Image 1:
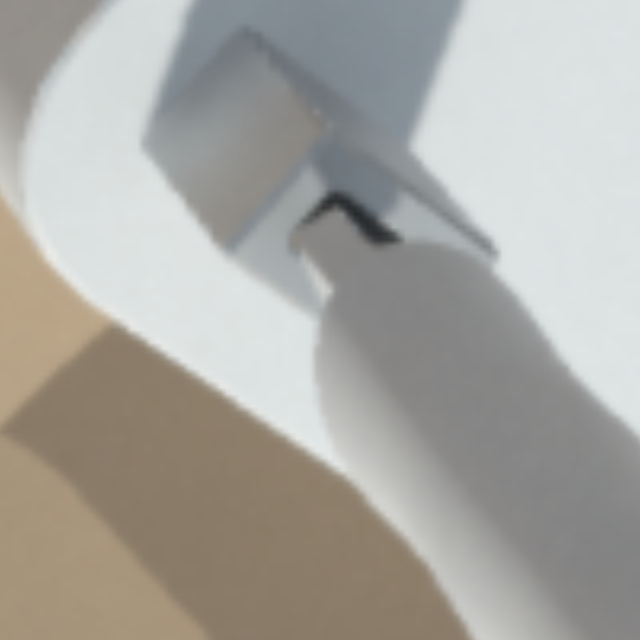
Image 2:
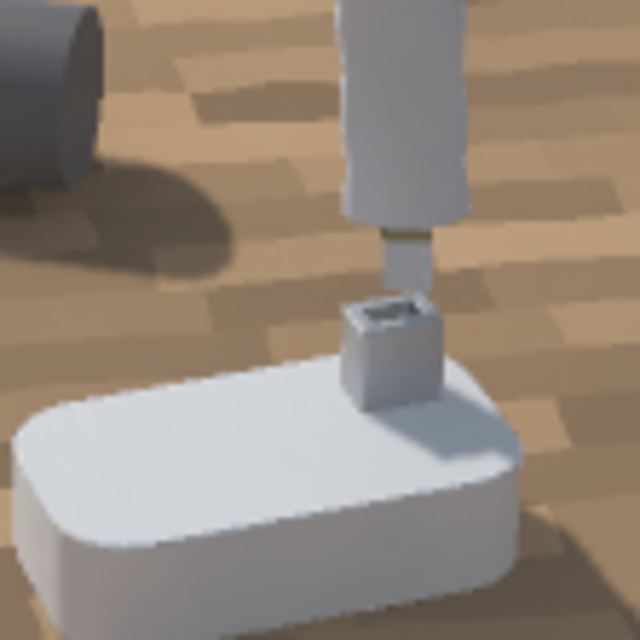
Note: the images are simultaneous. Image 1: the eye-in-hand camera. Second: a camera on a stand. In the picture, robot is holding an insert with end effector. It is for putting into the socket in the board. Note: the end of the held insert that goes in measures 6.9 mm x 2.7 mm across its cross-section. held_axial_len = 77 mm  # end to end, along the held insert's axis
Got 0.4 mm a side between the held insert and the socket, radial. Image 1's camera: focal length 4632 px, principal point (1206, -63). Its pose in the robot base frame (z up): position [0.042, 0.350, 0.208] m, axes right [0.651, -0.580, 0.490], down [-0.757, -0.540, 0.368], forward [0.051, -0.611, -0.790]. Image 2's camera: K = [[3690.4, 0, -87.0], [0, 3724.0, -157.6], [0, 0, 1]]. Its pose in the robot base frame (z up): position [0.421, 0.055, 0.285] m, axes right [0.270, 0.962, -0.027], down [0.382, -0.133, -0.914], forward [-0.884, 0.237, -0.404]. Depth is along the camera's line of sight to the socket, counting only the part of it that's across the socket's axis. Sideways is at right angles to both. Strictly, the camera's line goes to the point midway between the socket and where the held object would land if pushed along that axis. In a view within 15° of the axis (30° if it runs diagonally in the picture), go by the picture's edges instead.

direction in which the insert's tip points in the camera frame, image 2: [0.08, 0.91, 0.41]
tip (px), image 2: (409, 285)
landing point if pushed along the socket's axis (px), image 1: (317, 243)
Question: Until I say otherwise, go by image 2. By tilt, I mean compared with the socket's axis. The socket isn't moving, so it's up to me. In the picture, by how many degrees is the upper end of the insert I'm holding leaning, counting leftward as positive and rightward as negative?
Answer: 3°
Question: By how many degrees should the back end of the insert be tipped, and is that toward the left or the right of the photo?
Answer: 3°, toward the right.
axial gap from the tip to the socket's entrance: 3 mm
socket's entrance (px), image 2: (393, 311)
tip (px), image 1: (340, 271)
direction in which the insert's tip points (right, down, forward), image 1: [-0.51, -0.40, 0.76]
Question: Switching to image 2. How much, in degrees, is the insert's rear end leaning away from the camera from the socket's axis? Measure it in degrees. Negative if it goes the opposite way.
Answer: -1
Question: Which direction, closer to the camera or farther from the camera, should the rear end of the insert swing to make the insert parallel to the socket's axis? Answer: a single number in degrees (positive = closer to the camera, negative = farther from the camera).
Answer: -1
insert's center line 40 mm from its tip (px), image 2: (400, 23)
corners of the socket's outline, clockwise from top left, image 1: (334, 188), (446, 269), (398, 325), (285, 244)
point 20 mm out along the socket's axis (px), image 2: (397, 181)
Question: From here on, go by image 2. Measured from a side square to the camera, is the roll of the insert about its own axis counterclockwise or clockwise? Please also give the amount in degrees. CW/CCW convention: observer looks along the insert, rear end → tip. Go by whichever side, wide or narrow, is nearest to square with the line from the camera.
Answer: Unclear from this view: somewhere between 27 degrees clockwise and 24 degrees counterclockwise. I'd look again from closer, or from another side.
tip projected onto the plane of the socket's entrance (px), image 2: (408, 305)
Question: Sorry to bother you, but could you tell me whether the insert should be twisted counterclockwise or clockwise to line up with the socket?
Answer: Counterclockwise
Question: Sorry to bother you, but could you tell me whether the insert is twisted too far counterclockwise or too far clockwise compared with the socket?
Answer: Clockwise
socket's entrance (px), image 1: (366, 257)
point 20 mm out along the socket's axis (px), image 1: (524, 448)
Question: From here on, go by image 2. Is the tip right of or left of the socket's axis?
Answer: right
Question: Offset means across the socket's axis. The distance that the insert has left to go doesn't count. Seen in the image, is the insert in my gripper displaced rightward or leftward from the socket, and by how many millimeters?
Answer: Rightward, 2 mm
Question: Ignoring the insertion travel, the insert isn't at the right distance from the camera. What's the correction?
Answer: Bring it closer to the camera.
